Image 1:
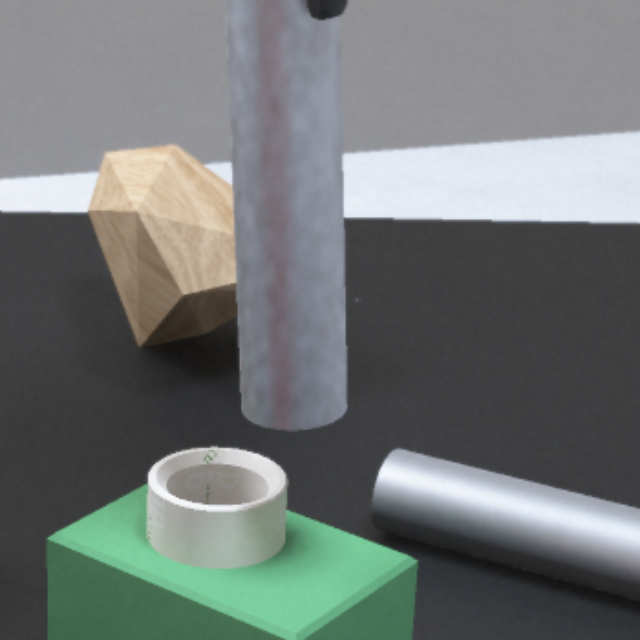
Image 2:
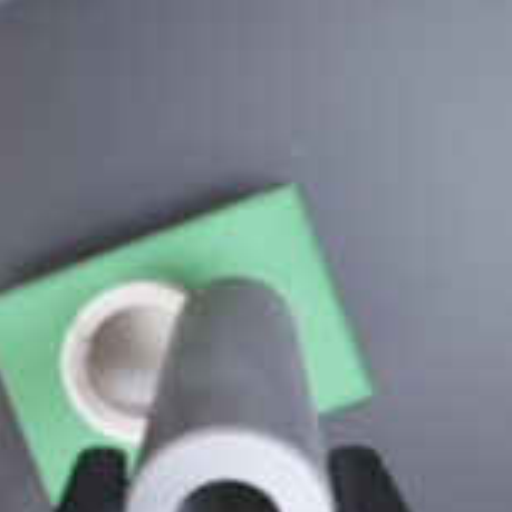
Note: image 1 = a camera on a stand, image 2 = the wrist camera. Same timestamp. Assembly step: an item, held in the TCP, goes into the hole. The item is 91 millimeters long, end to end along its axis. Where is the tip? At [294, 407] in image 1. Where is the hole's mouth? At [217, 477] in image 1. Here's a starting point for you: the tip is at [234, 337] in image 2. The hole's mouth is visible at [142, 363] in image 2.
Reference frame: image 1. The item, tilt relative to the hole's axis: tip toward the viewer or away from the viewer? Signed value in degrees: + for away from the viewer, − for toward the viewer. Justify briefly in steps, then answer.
Tip at [294, 407]
50 mm back along its center line: [286, 141]
If it were straight, that would be at [307, 139]
The difference has a component of 1.6 px toward the viewer
At about 1.73 px/mm, that's 1.6 / 1.73 = 0.9 mm
Its rear end leans asin(0.9 / 50) = 1° that way, so its tip points away from the viewer
So: 1
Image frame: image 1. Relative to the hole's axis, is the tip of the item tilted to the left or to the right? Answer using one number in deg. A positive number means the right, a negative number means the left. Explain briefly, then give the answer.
Tip at [294, 407]
50 mm back along its center line: [286, 141]
If it were straight, that would be at [307, 139]
The difference has a component of 20.3 px to the left
At about 5.9 px/mm, that's 20.3 / 5.9 = 3.4 mm
Its rear end leans asin(3.4 / 50) = 4° that way, so its tip points to the right
So: 4
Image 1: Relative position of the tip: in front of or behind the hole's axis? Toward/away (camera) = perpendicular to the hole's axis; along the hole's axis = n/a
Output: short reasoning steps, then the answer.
Tip at [294, 407], hole at [217, 477]
Gap along the axis ≈ 19.1 mm
Pushed straight in, it lands at [289, 500]
Its miss has a component of 21.0 px toward the viewer
Scale that way ≈ 2.43 px/mm
Offset = 21.0 / 2.43 = 8.6 mm
So: in front
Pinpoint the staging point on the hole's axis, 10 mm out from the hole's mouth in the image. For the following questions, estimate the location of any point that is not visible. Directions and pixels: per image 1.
[219, 429]
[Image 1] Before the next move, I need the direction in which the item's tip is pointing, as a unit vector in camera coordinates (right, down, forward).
[0.06, 0.90, 0.43]
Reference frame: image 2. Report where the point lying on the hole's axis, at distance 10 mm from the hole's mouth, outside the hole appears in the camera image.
[139, 372]
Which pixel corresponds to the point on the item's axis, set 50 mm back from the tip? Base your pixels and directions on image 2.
[232, 418]
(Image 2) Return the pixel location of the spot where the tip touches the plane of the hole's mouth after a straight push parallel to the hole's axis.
[232, 323]
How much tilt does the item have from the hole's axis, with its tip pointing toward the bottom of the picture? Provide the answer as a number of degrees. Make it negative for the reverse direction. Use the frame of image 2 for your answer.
-4
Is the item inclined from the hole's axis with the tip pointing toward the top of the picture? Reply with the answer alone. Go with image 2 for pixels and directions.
yes
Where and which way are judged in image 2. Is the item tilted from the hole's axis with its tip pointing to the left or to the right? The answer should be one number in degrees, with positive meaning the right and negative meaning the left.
1
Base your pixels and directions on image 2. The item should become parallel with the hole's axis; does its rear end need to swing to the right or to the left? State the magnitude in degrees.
right, 1°
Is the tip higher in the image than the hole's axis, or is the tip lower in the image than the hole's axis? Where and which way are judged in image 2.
higher
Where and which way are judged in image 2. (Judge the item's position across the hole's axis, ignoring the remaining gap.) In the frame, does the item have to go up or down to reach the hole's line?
It has to go down in the frame.
